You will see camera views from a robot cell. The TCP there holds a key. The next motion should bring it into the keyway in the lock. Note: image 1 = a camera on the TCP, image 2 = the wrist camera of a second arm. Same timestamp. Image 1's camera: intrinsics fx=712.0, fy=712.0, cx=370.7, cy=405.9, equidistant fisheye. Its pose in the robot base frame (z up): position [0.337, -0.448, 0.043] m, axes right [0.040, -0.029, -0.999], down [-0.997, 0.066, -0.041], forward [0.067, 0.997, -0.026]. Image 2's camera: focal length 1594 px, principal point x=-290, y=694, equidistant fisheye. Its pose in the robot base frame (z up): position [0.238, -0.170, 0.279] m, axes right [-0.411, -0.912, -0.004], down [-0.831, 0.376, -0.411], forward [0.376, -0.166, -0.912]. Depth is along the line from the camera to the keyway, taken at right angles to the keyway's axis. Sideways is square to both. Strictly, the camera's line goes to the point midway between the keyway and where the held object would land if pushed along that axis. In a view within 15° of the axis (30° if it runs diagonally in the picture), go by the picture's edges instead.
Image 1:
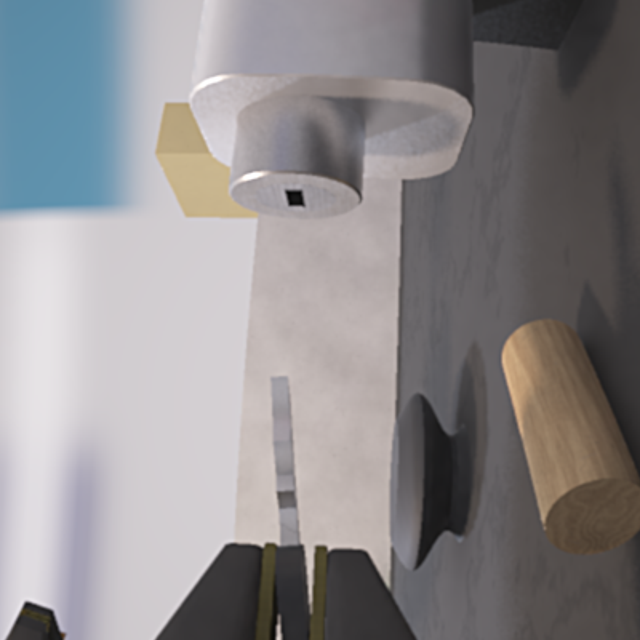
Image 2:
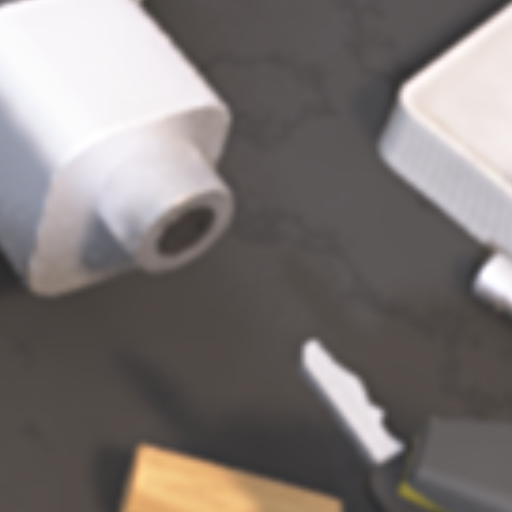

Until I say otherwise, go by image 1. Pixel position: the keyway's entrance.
x=295, y=198
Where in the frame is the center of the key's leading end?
x=279, y=378
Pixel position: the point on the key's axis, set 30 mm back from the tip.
x=292, y=575
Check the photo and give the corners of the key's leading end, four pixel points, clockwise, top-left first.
x=270, y=376, x=287, y=375, x=288, y=379, x=271, y=380
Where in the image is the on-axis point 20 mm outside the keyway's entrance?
x=287, y=311
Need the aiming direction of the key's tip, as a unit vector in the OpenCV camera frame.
[-0.08, -0.98, 0.19]
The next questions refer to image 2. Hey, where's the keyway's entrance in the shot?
x=185, y=231
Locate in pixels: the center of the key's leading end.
x=307, y=346
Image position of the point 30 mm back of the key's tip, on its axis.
x=405, y=477
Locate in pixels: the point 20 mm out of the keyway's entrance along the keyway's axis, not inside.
x=243, y=309
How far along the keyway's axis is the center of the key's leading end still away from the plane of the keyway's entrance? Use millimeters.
31.8 mm
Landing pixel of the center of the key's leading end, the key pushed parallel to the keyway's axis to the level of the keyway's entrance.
x=214, y=221
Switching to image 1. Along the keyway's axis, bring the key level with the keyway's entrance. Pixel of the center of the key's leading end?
x=292, y=183
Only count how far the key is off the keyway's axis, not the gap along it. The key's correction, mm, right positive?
0.7 mm
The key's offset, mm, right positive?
-0.7 mm
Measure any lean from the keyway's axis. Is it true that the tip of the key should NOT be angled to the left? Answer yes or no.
yes
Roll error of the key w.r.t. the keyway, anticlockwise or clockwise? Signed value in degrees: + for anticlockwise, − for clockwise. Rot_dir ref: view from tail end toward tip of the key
-1.6
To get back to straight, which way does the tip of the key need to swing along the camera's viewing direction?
Toward the camera
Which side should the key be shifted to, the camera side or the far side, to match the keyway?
The far side, 6.8 mm.
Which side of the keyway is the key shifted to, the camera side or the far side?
The camera side, 6.8 mm.
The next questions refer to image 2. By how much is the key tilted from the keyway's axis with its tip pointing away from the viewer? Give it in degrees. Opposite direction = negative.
-9.6
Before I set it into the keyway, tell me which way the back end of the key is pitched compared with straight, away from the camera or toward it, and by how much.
Away from the camera by 9.6°
